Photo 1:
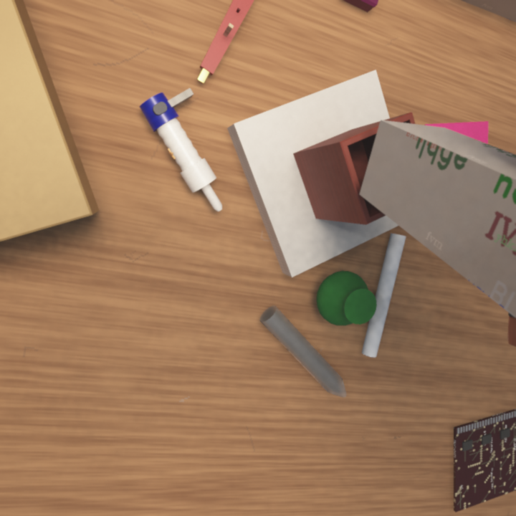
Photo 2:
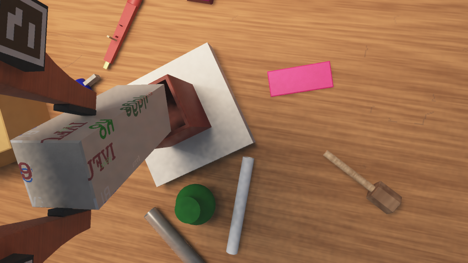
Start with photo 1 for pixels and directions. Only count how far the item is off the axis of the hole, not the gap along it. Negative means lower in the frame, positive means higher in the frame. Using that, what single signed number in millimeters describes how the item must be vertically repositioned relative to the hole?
-2 mm
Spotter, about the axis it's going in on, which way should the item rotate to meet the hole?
Counterclockwise
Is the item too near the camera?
Yes
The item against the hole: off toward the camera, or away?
toward the camera
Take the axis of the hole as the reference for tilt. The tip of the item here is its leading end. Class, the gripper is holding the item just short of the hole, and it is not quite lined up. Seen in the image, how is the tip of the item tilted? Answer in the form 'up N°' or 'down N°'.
up 21°
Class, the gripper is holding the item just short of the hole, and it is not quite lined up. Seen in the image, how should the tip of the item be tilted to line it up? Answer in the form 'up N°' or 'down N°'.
down 21°
